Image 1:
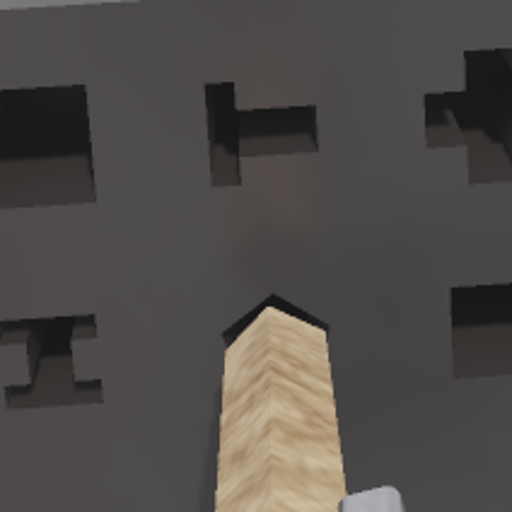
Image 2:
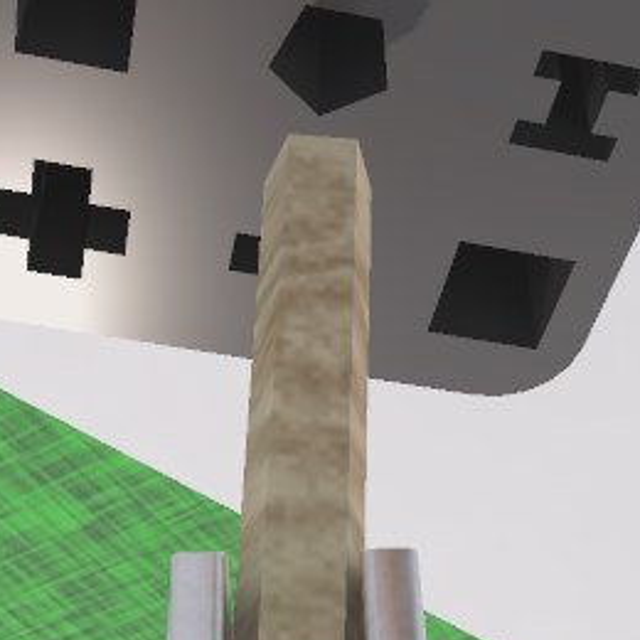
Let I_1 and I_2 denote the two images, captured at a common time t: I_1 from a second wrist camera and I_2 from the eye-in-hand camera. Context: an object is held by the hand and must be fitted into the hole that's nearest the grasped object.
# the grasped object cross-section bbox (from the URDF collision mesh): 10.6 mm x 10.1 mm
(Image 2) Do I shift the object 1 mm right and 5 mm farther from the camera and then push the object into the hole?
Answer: Not yet. That move goes the wrong way. Swing the object's rear end 7° closer to the camera, pivoting on its tip. Twist it 7° clockwise, as seen from its rear end. Move the object 1 mm right and 5 mm closer to the camera. Then guide it straight in.
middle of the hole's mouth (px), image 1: (276, 346)
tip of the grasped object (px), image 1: (278, 355)
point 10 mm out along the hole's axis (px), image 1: (279, 392)
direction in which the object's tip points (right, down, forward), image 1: [-0.02, -0.08, 1.00]
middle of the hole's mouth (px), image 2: (332, 60)
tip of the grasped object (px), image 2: (319, 170)
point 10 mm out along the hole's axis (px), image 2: (332, 119)
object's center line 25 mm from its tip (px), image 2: (310, 370)
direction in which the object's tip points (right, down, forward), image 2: [0.04, -0.86, 0.51]
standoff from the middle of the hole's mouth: 11 mm
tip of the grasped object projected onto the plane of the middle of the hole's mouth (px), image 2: (320, 103)
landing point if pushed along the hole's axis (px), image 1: (275, 305)

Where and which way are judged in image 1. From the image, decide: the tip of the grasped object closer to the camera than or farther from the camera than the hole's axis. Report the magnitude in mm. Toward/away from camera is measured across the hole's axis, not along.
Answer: 5 mm closer
